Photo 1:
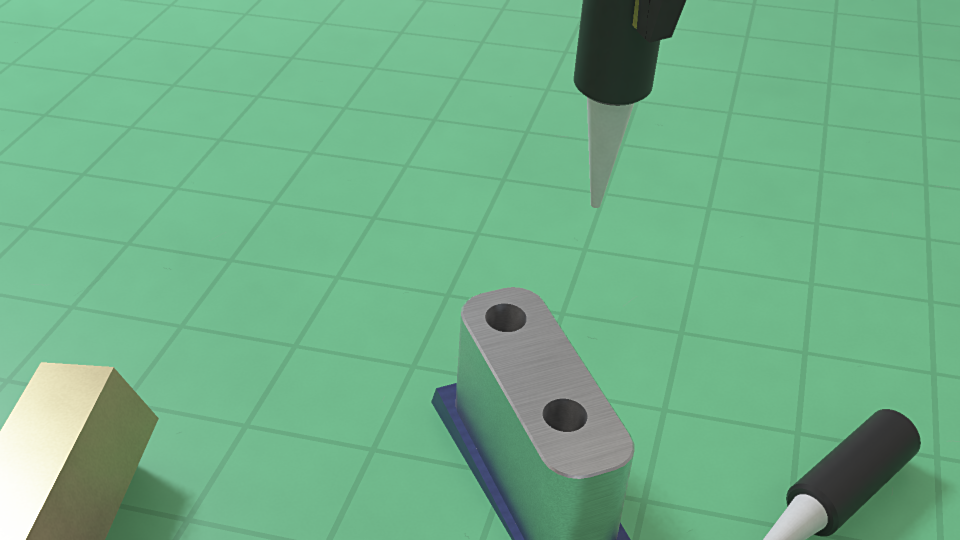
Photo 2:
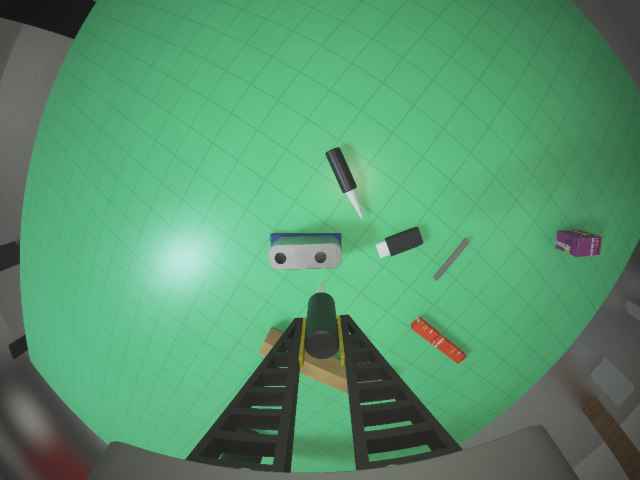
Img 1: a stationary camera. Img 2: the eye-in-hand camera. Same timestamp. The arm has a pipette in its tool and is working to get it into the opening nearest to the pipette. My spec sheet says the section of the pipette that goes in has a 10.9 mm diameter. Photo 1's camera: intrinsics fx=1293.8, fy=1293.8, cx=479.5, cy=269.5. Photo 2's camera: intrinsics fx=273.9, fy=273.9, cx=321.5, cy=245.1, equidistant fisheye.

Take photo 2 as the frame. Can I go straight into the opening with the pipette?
Yes. It's lined up and straight, so slide it straight in.
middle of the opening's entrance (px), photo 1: [565, 415]
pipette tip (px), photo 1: [595, 205]
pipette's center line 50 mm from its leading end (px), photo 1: [623, 5]
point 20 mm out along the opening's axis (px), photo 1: [572, 360]
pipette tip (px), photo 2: [321, 284]
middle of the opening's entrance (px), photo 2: [320, 257]
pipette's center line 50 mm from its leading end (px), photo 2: [321, 318]
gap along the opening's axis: 69.0 mm
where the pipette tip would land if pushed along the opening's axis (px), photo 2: [320, 257]
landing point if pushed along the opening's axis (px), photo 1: [565, 415]
